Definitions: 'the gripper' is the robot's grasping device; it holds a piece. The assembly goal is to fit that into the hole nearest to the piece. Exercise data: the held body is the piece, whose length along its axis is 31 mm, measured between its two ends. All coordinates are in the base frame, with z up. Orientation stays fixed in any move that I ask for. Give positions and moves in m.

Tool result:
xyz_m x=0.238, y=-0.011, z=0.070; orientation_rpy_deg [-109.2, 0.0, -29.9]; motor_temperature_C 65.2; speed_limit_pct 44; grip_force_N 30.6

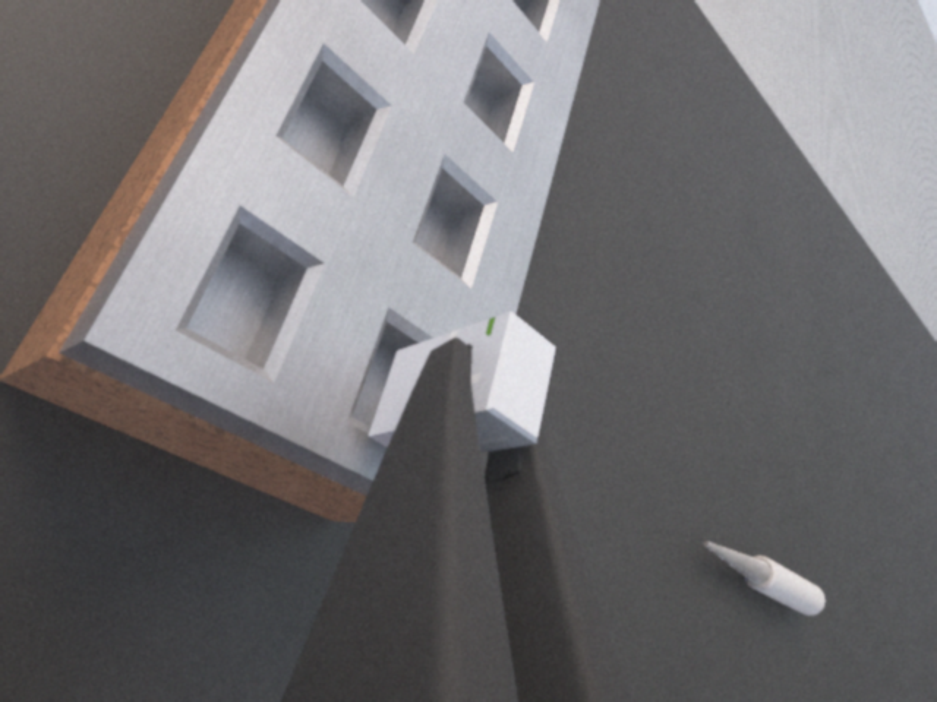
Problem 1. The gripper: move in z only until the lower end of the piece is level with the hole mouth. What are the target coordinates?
x=0.238, y=-0.011, z=0.067
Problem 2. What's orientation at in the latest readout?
[-109.2, 0.0, -29.9]
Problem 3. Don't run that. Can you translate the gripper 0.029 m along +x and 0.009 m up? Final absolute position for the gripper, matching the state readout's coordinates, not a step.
x=0.267, y=-0.011, z=0.079
